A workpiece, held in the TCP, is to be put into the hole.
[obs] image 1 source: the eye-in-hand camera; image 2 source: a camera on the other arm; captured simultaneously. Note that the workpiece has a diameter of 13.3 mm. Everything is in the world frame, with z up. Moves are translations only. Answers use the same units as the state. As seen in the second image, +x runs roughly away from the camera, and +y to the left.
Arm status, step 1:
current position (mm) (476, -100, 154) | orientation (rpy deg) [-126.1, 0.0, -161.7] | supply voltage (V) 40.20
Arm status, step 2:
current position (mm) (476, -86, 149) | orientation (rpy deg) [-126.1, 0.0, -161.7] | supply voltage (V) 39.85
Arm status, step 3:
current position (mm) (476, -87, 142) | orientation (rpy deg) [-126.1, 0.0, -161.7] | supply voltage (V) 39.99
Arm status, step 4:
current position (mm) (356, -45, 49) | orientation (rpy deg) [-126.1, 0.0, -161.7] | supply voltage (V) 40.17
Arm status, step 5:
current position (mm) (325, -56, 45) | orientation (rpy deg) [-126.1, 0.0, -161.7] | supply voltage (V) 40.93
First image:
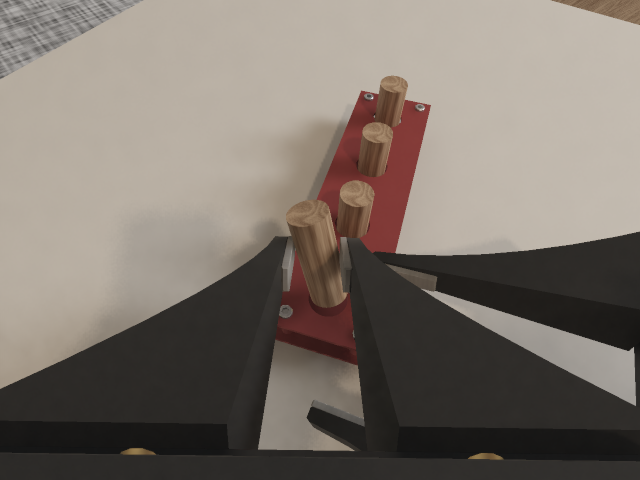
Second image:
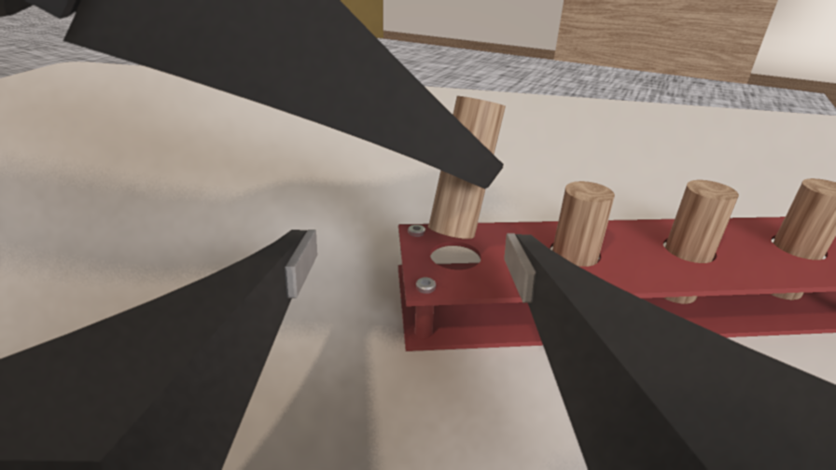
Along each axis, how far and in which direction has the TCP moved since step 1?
(-151, 44, -109)

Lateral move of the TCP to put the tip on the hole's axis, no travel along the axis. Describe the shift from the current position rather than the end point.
(1, -2, 0)

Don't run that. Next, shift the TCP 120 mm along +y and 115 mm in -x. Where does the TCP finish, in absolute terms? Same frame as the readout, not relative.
(210, 64, 45)
